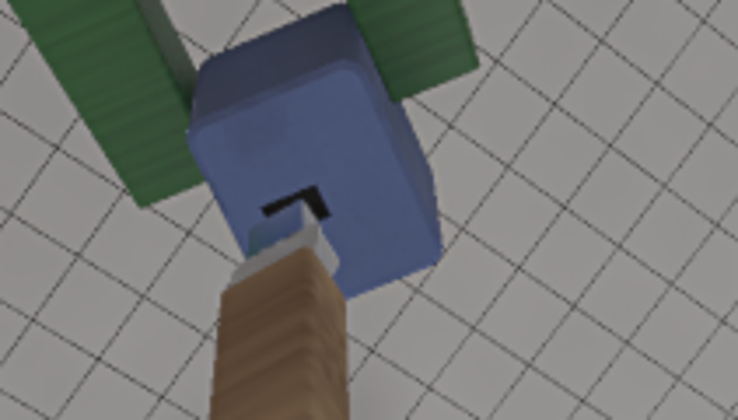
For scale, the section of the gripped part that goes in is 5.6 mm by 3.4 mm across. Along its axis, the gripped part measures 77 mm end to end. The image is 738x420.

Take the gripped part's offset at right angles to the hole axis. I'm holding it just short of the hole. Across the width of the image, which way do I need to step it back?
To the right.
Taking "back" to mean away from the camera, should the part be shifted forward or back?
back
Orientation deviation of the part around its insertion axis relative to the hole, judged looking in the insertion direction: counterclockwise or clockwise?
counterclockwise
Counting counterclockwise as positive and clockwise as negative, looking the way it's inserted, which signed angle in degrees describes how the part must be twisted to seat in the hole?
-7°
